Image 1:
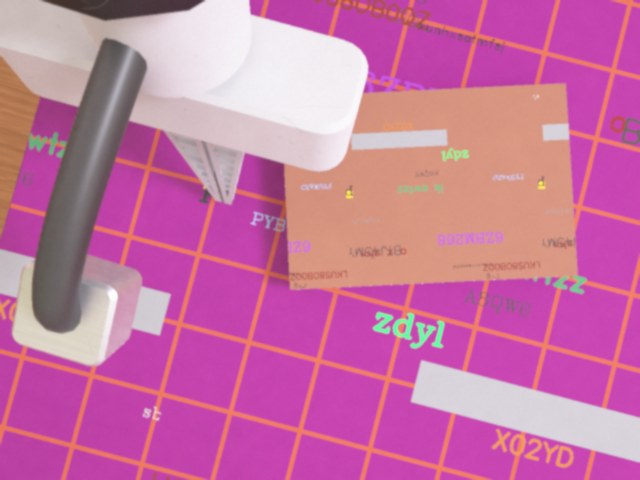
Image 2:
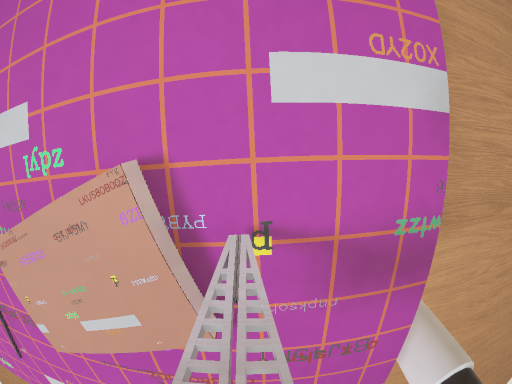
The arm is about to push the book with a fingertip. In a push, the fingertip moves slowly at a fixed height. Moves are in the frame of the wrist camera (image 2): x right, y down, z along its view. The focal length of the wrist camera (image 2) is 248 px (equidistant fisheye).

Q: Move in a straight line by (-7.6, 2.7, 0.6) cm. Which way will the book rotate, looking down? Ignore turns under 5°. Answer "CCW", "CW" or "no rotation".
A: no rotation
